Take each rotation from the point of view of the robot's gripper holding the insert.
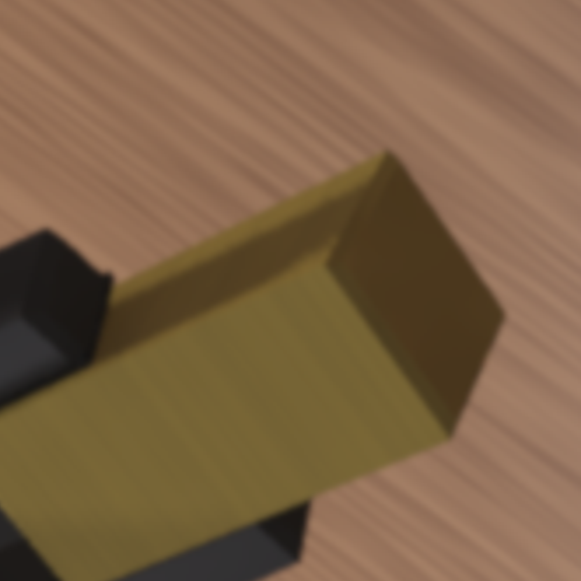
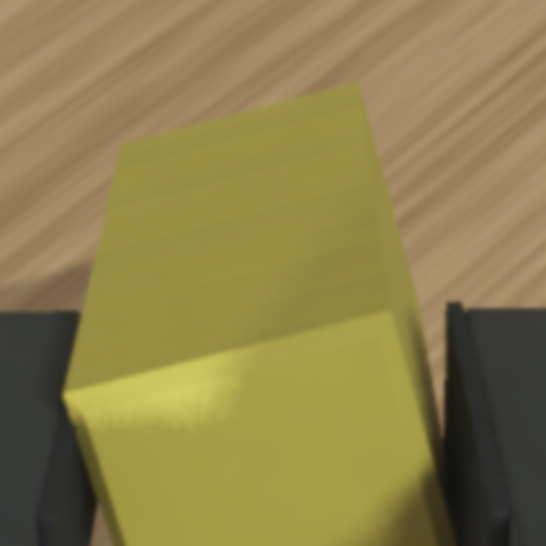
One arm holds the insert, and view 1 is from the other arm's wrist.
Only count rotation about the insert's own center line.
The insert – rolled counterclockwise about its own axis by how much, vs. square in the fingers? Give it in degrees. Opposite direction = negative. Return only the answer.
15
